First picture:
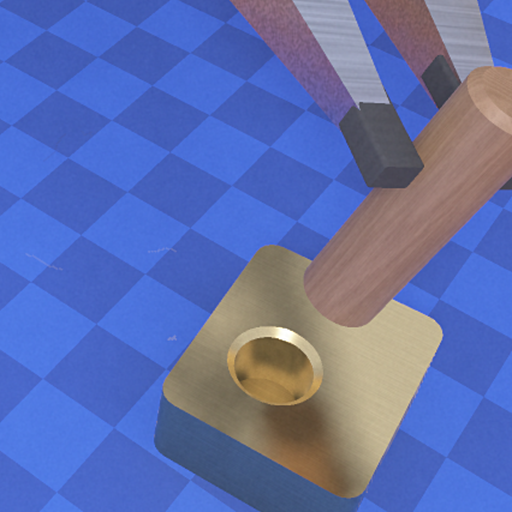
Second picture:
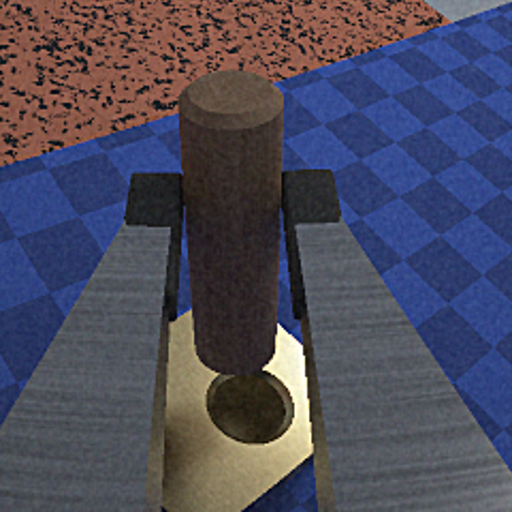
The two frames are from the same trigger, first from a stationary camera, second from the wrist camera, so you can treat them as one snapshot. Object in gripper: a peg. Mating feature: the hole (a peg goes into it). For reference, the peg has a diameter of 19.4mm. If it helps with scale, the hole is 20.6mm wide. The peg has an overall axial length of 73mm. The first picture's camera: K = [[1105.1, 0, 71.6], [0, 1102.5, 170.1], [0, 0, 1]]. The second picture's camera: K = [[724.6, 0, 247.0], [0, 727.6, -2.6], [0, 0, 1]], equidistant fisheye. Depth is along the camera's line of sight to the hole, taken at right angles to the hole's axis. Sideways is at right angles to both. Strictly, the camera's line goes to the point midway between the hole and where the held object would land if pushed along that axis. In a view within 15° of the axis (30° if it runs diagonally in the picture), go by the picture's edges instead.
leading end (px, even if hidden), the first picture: [336, 296]
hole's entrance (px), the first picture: [275, 364]
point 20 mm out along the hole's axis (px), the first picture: [289, 316]
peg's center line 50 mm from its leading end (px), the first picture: [451, 168]
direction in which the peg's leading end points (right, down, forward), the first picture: [-0.31, 0.62, 0.72]
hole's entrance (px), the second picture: [250, 404]
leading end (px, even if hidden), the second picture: [235, 349]
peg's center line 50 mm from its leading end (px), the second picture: [232, 190]
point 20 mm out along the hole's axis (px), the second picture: [270, 370]
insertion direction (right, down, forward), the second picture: [-0.24, 0.83, 0.51]
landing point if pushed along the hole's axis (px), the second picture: [212, 396]
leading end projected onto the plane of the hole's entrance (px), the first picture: [314, 361]

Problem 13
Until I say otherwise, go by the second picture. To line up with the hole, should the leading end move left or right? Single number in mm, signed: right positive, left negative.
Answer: 10.0

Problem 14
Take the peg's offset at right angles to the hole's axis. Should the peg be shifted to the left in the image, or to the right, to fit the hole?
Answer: It should be shifted to the right.

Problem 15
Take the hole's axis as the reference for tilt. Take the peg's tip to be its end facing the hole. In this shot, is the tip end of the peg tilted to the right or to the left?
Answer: It's tilted to the right.

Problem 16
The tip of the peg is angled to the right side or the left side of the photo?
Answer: It is angled to the right side.

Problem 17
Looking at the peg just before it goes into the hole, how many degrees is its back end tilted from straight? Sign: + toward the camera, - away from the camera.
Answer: -2°

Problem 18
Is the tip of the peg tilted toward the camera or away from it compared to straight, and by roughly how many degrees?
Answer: Toward the camera, 2°
